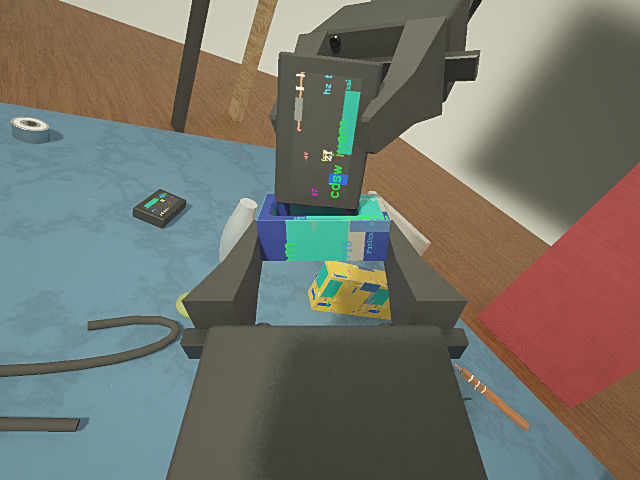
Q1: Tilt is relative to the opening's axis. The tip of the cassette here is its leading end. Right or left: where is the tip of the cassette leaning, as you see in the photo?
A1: left

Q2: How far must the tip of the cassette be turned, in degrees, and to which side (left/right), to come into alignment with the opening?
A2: 6 degrees, right

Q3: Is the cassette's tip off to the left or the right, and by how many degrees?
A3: The left, 6°

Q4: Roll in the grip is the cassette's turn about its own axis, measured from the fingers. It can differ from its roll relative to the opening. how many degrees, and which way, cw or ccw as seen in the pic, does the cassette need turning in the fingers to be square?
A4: 30° cw

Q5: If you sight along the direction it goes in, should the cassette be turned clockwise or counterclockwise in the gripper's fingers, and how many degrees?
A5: Clockwise, 30 degrees
